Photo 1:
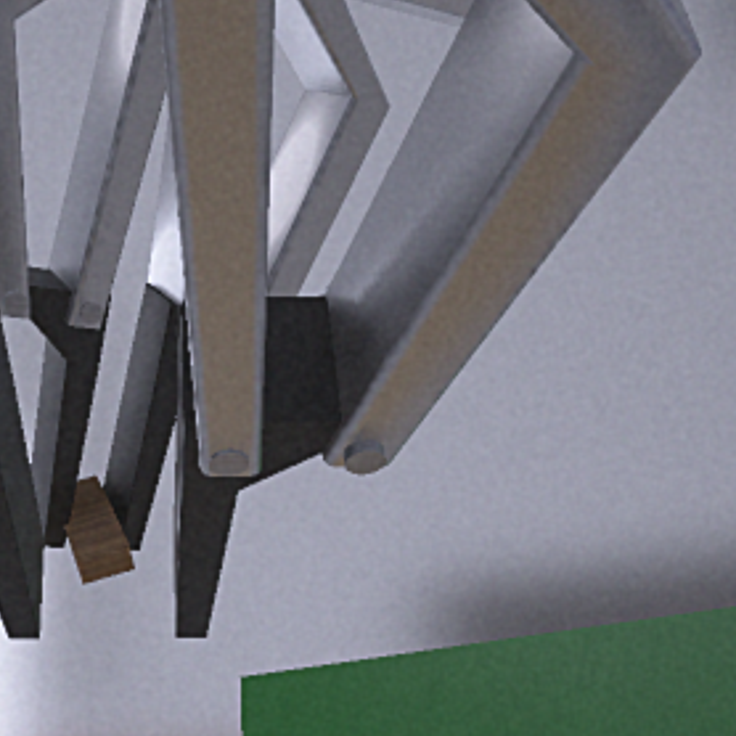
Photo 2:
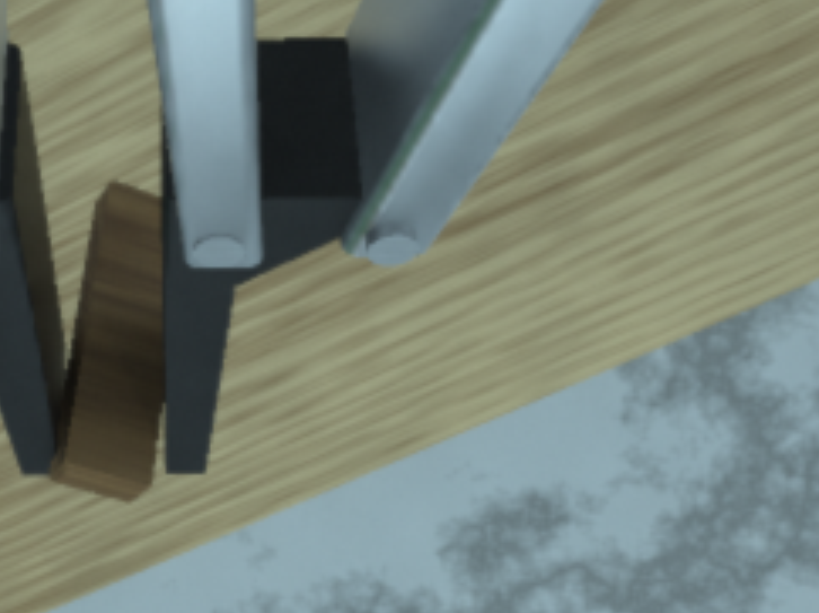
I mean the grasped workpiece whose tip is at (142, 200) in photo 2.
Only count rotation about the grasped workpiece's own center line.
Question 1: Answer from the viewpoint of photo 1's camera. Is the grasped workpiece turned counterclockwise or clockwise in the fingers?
counterclockwise

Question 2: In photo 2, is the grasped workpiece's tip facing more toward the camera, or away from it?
away
